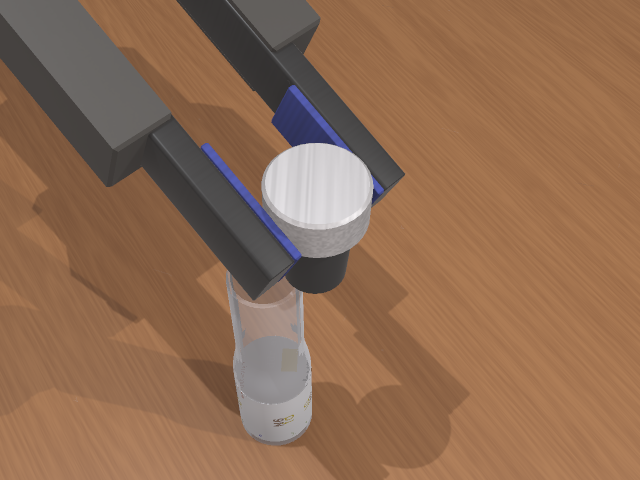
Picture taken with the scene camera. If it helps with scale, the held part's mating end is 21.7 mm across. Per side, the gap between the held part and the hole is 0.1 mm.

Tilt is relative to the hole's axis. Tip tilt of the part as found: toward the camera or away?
As found, the tip is tilted 2° away from the camera.
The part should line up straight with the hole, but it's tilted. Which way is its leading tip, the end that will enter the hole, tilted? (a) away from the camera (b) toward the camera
a
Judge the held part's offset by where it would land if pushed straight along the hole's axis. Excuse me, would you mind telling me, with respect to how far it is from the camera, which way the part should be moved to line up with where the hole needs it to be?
Farther from the camera
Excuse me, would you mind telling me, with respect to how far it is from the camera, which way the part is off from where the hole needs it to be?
Too near the camera
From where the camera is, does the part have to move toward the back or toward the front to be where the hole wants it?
back
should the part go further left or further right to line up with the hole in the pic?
further left
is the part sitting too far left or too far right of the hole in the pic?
too far right
